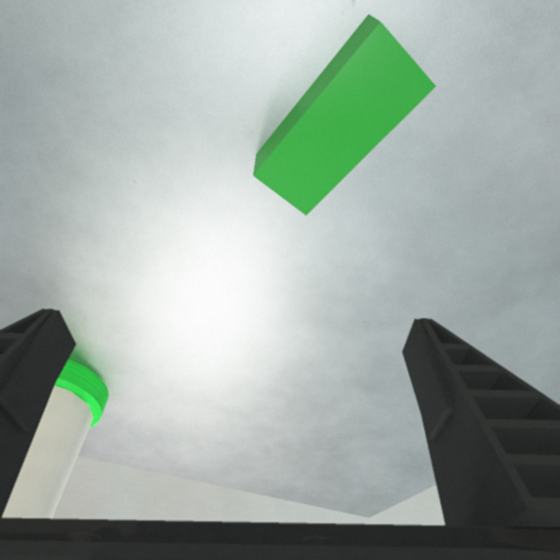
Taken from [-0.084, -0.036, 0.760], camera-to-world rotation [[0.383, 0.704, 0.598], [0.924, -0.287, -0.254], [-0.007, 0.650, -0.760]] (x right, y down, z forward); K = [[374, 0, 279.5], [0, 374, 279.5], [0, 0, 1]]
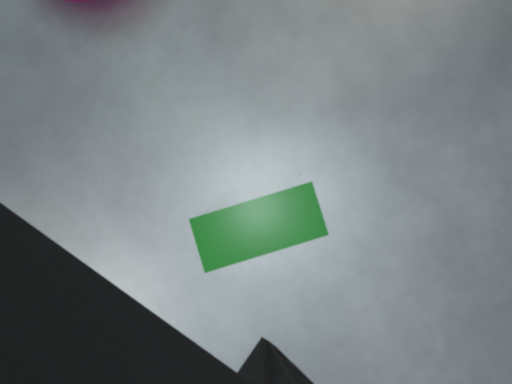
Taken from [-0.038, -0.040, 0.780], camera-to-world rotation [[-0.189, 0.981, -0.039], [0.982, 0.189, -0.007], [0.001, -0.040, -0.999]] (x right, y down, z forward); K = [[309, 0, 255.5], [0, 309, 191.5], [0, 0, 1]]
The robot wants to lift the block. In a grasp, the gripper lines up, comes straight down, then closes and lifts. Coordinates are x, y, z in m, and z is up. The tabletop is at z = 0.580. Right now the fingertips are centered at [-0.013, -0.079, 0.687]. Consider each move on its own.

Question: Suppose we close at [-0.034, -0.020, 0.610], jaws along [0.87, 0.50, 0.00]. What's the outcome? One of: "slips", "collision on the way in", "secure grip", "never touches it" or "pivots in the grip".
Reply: never touches it

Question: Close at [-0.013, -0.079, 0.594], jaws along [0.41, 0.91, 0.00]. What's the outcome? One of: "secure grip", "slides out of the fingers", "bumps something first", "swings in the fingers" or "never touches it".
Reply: slides out of the fingers

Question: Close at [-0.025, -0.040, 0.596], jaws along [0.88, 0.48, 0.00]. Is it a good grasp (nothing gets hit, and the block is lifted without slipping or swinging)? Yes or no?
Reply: Yes
